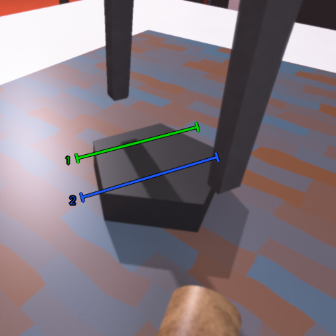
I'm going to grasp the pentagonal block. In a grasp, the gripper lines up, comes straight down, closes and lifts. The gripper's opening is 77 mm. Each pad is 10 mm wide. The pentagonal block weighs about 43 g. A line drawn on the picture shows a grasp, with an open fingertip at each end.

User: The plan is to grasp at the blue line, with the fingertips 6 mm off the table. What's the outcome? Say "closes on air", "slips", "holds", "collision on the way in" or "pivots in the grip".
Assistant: holds
